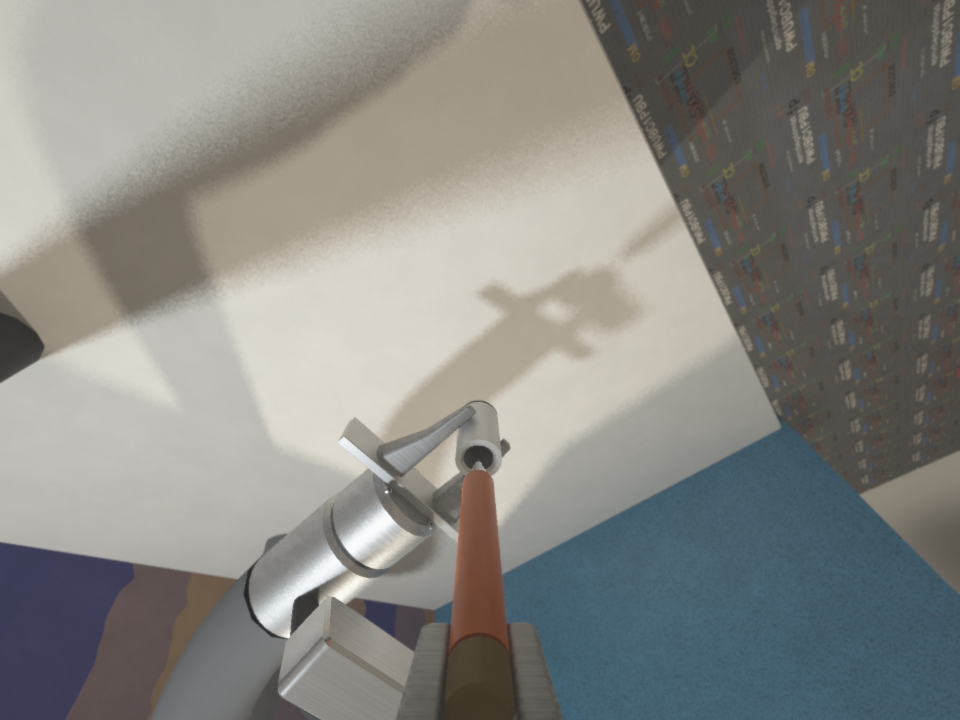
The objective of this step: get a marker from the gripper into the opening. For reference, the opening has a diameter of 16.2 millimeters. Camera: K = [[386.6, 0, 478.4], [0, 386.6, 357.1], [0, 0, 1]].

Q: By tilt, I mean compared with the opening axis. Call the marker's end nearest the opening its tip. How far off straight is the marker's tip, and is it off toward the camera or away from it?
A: 12°, away from the camera
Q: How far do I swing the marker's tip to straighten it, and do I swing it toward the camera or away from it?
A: 12°, toward the camera
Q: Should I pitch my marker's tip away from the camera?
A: No.
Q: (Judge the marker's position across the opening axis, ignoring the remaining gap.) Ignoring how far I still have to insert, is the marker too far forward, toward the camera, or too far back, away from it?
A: It's too far forward.
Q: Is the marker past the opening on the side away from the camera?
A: No
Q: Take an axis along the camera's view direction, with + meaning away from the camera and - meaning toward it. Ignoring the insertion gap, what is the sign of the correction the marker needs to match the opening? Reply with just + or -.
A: +
